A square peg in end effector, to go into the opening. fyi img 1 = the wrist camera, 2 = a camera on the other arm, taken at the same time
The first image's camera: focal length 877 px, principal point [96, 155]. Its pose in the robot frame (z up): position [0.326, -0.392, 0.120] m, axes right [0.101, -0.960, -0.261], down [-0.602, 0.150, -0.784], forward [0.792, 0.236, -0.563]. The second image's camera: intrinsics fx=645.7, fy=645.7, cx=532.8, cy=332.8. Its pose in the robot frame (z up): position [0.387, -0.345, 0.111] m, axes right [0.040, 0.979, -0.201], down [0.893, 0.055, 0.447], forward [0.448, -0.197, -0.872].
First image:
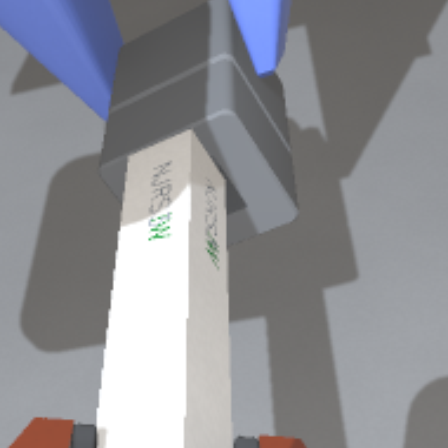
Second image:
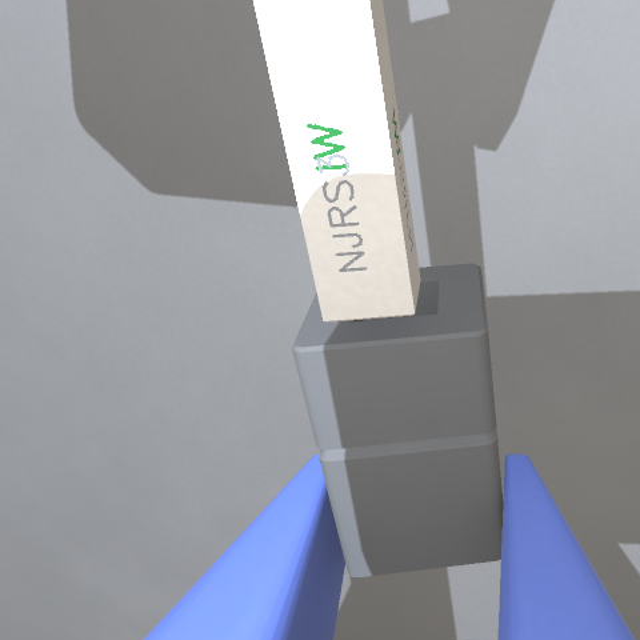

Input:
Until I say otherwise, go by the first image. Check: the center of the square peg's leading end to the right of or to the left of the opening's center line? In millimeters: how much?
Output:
2.9 mm left

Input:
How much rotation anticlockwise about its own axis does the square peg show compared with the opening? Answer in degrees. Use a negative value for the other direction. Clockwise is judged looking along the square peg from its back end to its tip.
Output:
-1

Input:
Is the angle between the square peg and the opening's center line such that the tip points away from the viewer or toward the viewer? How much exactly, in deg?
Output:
0°

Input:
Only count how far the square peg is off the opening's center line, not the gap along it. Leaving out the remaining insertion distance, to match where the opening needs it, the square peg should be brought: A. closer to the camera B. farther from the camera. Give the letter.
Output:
B
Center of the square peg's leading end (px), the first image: [177, 166]
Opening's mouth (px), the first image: [198, 195]
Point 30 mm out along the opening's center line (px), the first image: [195, 369]
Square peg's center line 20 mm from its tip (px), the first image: [172, 277]
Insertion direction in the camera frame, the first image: [0.11, -0.59, 0.80]
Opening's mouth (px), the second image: [396, 300]
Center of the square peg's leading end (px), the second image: [375, 301]
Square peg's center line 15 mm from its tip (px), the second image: [350, 156]
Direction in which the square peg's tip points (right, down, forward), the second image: [0.05, 0.89, 0.46]
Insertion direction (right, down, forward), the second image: [0.04, 0.88, 0.47]
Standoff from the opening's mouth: 3.4 mm
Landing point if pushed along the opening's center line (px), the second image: [380, 330]
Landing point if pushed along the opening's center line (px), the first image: [177, 151]
